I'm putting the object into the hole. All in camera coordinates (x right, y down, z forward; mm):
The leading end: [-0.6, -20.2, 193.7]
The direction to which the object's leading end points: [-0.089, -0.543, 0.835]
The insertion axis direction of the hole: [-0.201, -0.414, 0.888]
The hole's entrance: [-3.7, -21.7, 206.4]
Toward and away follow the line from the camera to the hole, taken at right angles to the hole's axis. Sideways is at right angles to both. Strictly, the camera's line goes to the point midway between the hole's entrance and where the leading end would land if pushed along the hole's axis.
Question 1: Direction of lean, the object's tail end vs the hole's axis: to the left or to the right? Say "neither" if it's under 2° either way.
left
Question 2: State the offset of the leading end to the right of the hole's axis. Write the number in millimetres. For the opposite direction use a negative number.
2.5
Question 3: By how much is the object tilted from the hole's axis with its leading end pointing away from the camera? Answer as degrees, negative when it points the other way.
-4
